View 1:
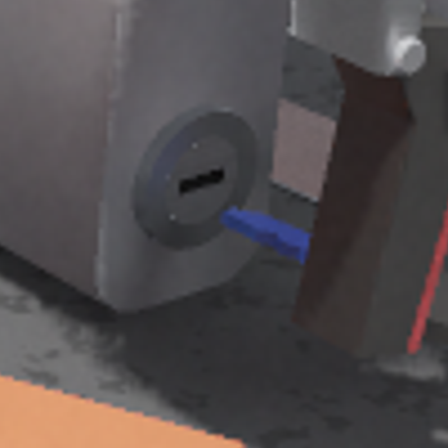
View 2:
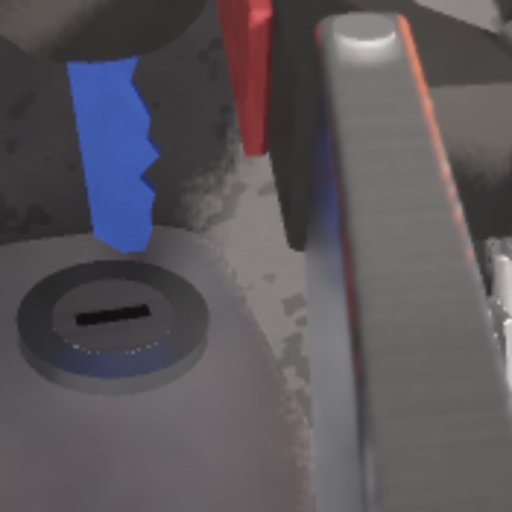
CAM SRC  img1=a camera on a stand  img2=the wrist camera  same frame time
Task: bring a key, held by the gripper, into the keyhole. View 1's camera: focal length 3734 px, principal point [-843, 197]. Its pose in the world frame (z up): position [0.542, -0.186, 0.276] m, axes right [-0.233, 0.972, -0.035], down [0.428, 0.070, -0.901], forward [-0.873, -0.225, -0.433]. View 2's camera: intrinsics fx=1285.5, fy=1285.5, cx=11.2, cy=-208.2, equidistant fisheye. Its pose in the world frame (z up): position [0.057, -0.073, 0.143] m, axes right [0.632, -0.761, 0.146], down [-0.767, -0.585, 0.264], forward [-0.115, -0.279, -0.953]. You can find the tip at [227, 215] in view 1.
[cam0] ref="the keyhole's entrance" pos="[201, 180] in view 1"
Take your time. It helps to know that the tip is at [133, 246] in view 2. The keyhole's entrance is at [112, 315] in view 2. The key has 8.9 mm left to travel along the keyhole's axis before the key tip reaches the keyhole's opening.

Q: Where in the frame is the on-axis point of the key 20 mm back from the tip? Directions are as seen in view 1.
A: [333, 260]

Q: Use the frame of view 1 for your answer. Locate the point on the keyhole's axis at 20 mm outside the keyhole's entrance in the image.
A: [295, 229]

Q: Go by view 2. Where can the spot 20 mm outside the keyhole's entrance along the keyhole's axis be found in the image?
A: [112, 179]

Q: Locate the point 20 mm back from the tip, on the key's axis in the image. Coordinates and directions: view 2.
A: [114, 105]

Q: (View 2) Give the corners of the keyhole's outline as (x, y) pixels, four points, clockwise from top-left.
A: [73, 314], [147, 304], [152, 316], [77, 327]

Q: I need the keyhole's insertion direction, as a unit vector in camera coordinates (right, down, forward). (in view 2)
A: [0.04, 0.96, 0.27]

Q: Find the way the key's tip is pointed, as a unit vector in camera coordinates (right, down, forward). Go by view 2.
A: [0.15, 0.94, 0.29]

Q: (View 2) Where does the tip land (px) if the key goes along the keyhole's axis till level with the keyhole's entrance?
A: [133, 304]

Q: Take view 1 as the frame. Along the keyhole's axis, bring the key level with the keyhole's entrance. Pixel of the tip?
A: [186, 194]

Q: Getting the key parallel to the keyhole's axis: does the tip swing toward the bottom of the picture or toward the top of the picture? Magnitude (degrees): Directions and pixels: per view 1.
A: 4° up

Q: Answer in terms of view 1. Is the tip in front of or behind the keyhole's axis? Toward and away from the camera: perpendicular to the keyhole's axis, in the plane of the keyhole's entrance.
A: in front

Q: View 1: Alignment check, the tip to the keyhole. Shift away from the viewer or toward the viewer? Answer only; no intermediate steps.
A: away

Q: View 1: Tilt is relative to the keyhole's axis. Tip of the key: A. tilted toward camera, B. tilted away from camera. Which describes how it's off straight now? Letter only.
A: A

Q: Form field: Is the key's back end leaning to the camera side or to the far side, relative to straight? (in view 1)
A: The back end leans 5° to the far side.

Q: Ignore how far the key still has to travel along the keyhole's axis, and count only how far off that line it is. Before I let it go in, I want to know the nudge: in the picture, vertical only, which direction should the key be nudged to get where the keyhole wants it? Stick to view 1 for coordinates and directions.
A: Up

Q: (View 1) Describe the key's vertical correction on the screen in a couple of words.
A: Move it up

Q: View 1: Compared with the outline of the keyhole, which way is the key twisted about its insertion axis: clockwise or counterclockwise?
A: It's twisted clockwise.

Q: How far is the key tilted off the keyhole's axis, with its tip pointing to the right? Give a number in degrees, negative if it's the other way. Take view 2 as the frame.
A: +6

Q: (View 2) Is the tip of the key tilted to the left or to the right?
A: The tip is tilted to the right.
